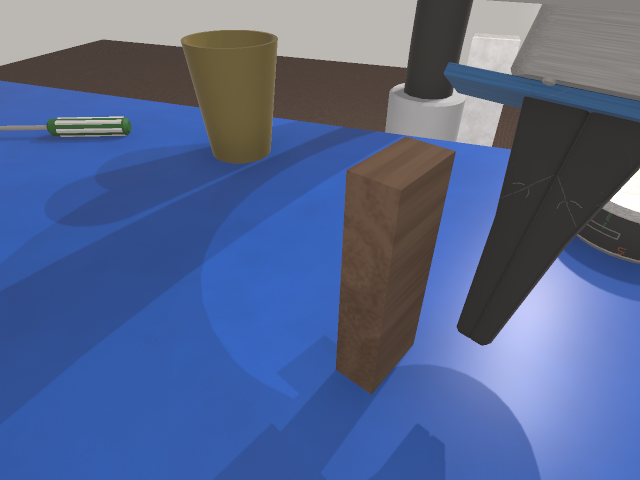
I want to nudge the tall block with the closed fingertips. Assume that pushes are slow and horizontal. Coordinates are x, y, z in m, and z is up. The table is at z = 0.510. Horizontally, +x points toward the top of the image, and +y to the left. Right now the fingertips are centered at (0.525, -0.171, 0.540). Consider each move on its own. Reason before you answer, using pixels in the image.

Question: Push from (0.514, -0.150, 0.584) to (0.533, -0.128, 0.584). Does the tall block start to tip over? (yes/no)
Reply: Center of mass: (387, 275)
Path: (449, 276) to (380, 244)
The push is 0.074 m up, and the edge of the base is 0.012 m past the center of mass.
Tipping takes table friction over about 0.2, and most tables have more.
Answer: yes

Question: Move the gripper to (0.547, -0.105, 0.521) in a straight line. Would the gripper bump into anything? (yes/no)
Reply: Path of the gripper's tip: (472, 337) to (318, 328)
Height above the table: 0.030 m to 0.011 m
After 0.019 m, a finger hits the tall block at (429, 272).
Answer: yes

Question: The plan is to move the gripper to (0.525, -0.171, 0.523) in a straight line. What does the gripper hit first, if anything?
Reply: Path of the gripper's tip: (472, 337) to (463, 362)
Height above the table: 0.030 m to 0.013 m
Nothing is in the way.
Answer: Nothing

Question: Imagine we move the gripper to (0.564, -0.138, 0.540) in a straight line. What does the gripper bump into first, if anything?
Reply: Path of the gripper's tip: (472, 337) to (385, 276)
Height above the table: 0.030 m to 0.030 m
After 0.019 m, a finger hits the tall block at (425, 289).
Answer: The tall block
